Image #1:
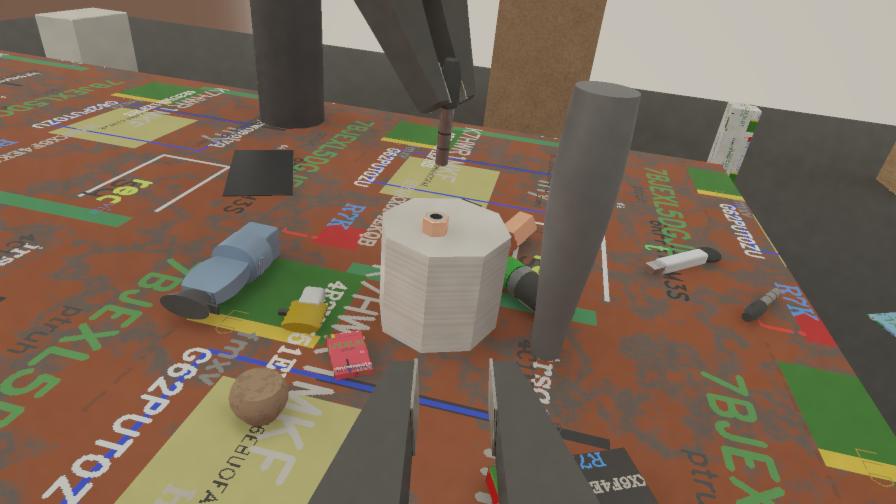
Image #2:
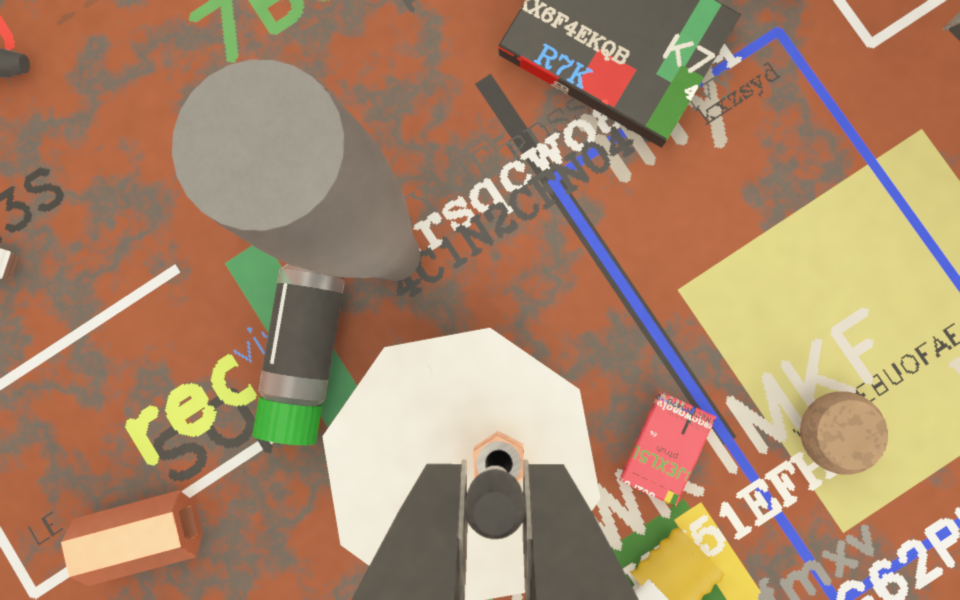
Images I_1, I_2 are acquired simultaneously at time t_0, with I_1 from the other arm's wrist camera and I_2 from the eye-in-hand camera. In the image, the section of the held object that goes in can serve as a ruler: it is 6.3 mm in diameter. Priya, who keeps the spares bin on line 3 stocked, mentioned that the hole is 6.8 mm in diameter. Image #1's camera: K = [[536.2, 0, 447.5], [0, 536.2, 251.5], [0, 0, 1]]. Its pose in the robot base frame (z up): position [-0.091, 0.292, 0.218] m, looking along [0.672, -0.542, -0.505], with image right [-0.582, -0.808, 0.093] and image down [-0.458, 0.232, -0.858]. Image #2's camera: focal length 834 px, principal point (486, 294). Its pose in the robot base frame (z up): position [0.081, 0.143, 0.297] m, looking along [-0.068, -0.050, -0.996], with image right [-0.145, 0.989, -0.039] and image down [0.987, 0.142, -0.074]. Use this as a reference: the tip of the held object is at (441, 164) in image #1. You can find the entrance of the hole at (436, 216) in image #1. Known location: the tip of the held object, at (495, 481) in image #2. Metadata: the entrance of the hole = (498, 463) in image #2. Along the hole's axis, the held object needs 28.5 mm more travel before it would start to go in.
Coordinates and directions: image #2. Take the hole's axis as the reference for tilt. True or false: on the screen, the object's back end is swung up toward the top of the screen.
True
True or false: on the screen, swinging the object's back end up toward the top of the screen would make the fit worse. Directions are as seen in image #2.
True
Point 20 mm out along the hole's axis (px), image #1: (439, 180)
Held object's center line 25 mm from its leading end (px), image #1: (446, 115)
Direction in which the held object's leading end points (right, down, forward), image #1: [-0.11, 0.83, 0.55]
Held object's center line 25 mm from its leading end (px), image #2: (495, 494)
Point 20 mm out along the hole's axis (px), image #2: (496, 475)
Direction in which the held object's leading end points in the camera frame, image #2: [0.01, 0.13, 0.99]
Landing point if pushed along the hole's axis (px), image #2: (498, 463)
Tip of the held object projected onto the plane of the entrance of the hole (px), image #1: (436, 216)
